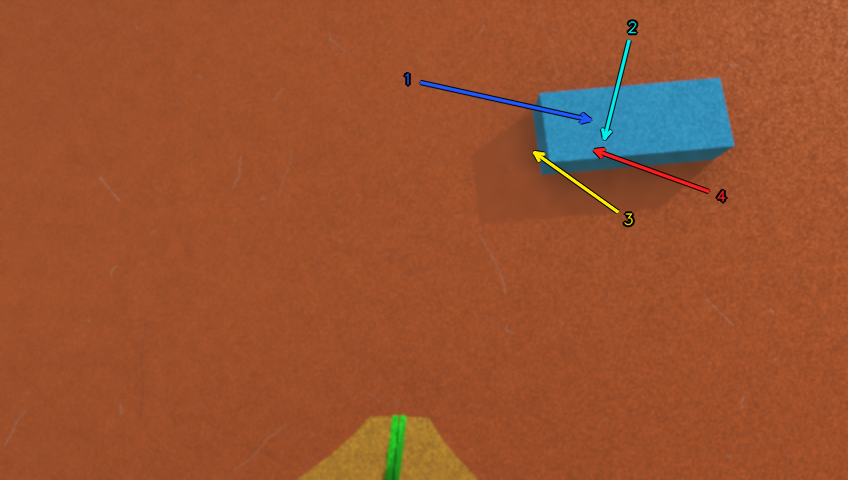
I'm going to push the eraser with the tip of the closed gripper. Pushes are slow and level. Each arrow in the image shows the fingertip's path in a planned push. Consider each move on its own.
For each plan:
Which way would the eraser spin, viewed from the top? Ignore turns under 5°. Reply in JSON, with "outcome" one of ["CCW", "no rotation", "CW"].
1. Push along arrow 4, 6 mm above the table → {"outcome": "CW"}
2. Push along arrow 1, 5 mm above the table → {"outcome": "no rotation"}
